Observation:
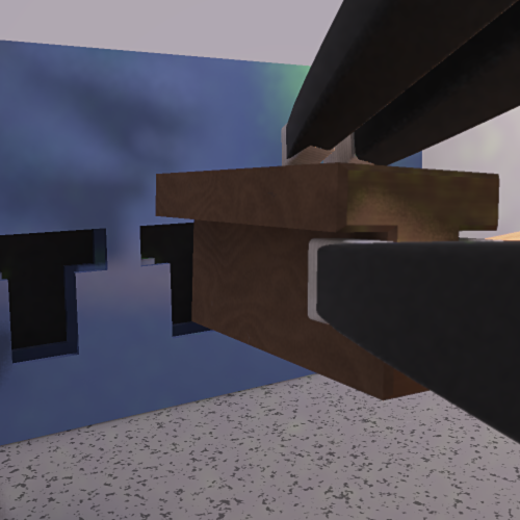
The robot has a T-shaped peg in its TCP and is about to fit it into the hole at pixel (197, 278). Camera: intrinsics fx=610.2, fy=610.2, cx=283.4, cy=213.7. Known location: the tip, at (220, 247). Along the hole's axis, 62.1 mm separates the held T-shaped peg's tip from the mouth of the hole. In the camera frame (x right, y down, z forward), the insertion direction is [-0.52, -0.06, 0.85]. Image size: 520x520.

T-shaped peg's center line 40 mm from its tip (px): (298, 260)
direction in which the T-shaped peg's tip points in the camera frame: [-0.55, -0.03, 0.83]
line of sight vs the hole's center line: 25 degrees
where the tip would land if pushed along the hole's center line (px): (149, 230)
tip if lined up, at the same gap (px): (276, 308)
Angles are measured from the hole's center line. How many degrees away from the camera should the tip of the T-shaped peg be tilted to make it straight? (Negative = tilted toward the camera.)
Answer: 2°
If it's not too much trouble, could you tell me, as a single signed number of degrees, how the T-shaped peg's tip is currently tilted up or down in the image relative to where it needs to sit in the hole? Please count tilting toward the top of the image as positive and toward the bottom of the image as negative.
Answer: -2°
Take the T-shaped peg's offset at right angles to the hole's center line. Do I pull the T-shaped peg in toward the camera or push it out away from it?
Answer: Push it out away from the camera, 24.9 mm.
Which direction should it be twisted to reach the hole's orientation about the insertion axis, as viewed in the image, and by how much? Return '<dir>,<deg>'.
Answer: counterclockwise,4
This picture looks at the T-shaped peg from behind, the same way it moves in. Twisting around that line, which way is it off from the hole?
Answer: Clockwise.
